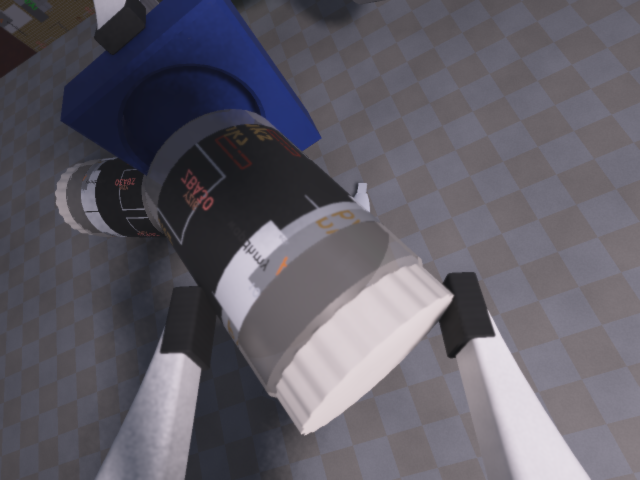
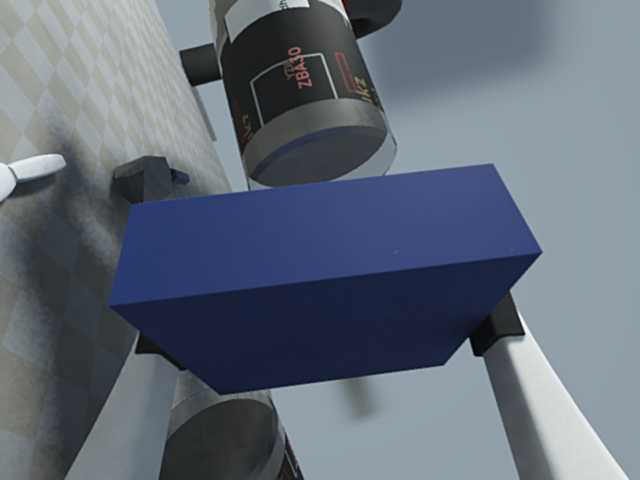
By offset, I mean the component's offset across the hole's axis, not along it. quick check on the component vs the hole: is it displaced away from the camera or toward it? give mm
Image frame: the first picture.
toward the camera, 5 mm
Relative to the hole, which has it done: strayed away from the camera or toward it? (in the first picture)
toward
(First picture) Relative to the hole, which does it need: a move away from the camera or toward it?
away
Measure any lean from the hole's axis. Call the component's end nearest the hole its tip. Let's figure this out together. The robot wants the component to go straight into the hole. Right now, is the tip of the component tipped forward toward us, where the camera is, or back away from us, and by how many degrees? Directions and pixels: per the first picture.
Back away from us, 2 degrees.
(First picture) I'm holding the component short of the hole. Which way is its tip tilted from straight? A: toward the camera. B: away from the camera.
B
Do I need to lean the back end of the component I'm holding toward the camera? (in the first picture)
No.
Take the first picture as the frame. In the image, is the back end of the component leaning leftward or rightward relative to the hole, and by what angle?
Rightward, 19°
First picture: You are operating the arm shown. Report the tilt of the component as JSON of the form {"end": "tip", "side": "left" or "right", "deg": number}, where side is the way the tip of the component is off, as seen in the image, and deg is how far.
{"end": "tip", "side": "left", "deg": 19}
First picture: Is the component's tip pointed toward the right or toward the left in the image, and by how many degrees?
Toward the left, 19°
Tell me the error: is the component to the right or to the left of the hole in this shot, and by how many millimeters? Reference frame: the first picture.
To the right, 5 millimeters
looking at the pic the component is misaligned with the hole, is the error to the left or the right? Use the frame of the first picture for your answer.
to the right
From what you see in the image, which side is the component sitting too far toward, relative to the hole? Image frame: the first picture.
The right
